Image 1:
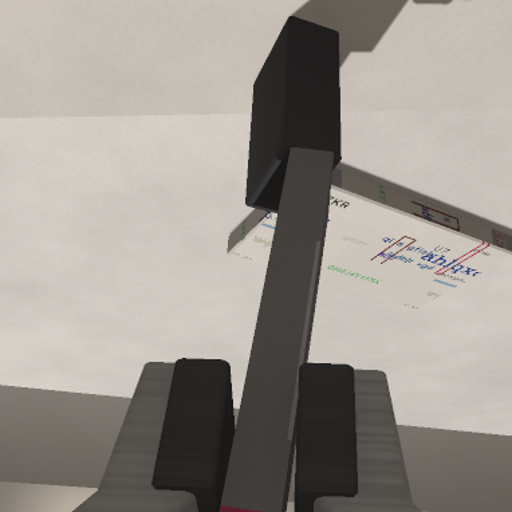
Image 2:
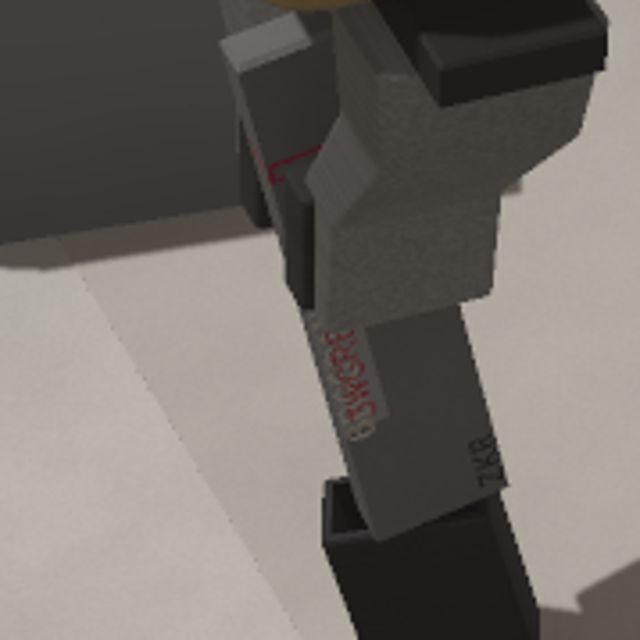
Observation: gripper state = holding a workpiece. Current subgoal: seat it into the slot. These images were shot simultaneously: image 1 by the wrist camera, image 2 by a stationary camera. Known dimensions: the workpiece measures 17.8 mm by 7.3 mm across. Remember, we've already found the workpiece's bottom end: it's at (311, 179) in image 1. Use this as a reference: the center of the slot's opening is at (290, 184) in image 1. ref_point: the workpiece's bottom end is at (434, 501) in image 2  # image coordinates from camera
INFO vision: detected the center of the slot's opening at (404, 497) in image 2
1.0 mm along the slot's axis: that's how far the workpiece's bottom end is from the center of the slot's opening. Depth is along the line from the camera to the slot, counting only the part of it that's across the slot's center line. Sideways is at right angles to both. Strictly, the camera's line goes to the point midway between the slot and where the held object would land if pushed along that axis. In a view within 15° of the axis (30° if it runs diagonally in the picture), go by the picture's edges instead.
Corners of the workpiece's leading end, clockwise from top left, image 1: (295, 147), (329, 151), (325, 208), (294, 205)
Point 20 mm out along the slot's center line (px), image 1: (288, 280)
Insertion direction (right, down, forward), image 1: [0.02, -0.85, 0.53]
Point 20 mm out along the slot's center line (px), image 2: (368, 396)
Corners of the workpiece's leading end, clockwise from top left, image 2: (367, 514), (486, 463), (502, 489), (382, 541)
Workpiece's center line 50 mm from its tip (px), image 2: (348, 198)
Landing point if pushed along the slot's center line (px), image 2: (436, 506)
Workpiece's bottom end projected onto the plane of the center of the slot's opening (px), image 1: (311, 175)
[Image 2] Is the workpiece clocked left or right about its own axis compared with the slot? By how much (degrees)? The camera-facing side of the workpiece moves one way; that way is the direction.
Right, 22 deg
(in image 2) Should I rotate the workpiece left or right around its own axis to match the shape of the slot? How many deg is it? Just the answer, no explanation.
Left, 22 deg
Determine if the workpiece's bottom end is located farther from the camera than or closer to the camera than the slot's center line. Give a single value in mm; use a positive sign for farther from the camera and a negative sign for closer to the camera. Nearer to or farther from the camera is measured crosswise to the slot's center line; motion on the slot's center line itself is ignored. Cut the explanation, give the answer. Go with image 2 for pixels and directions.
-3.3
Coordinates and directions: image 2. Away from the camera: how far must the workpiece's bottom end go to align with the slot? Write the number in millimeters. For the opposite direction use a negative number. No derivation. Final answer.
3.3
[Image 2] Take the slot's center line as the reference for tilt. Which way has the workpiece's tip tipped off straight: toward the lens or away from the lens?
Toward the lens, by 7°.
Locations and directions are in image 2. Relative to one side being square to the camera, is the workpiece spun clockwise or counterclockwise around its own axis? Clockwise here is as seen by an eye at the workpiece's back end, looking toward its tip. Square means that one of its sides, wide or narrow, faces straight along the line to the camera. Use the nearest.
Counterclockwise
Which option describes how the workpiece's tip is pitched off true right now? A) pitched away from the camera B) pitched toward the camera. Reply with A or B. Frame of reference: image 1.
A
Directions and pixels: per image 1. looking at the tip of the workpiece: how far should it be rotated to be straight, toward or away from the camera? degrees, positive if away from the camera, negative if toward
-3°
